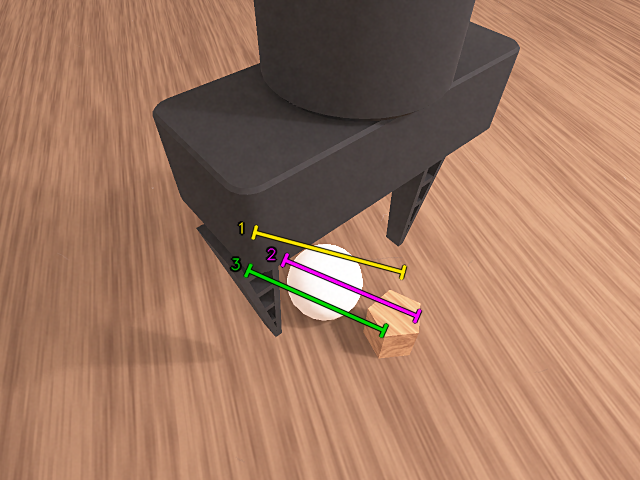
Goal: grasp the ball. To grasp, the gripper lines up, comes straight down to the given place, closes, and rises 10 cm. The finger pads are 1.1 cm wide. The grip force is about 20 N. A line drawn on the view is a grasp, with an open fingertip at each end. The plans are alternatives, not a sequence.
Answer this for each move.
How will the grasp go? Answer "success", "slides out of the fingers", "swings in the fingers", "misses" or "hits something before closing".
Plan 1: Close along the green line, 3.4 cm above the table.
slides out of the fingers
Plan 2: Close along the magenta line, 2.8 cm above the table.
hits something before closing
